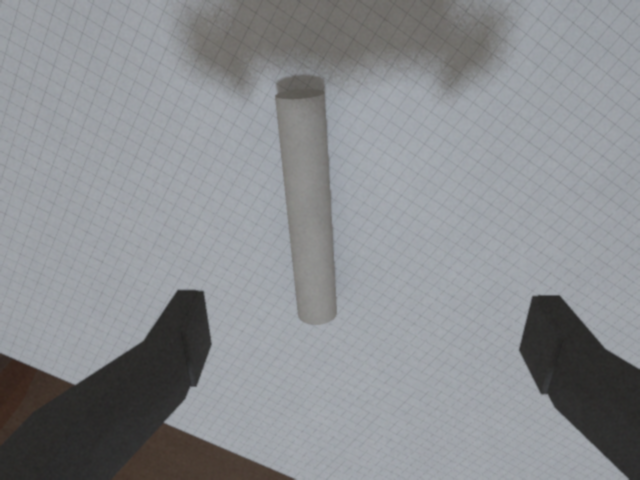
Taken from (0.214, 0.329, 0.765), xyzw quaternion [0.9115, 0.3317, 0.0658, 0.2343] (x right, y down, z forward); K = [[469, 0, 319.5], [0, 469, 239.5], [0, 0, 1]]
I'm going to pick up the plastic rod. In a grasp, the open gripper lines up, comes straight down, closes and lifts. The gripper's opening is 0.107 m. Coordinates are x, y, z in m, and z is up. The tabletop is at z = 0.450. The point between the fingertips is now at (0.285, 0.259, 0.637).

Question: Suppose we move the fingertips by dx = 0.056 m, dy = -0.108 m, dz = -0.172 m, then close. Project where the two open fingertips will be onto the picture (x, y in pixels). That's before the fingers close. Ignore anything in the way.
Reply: (247, 304) and (383, 306)

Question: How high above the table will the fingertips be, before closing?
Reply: 0.015 m

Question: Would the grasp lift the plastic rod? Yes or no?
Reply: Yes
